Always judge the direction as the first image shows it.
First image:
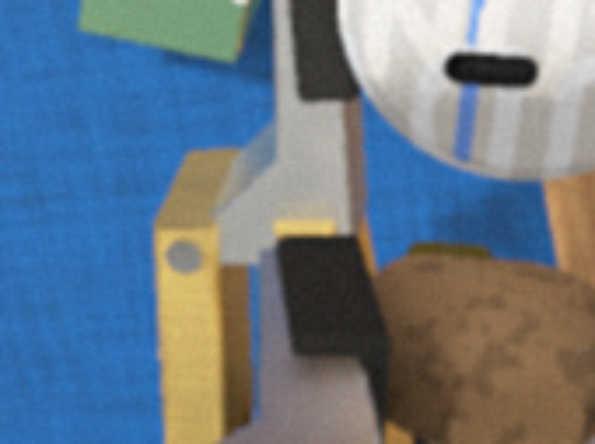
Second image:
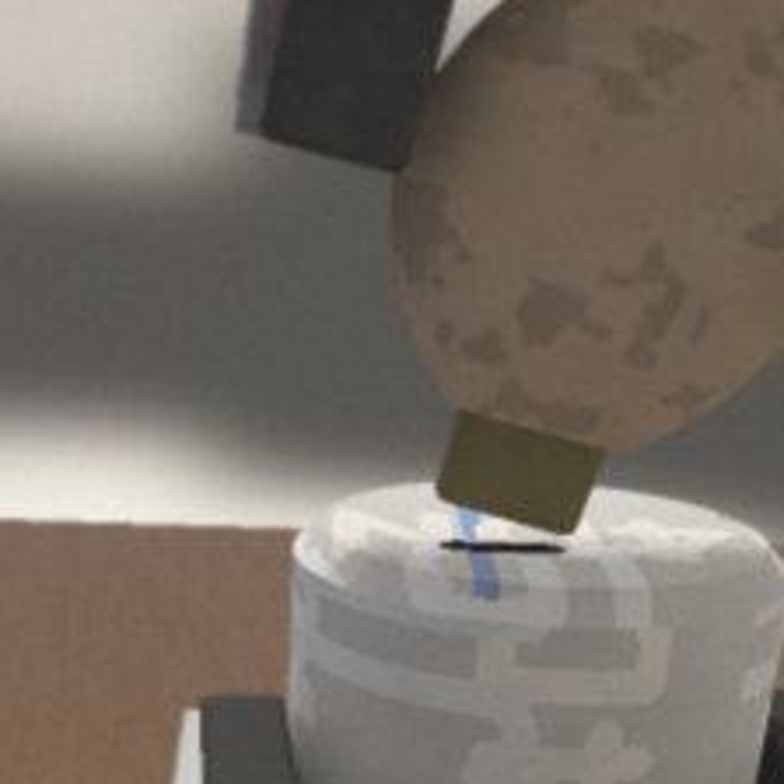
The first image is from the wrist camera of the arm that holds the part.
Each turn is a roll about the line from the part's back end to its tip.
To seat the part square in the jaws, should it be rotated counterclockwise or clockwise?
counterclockwise
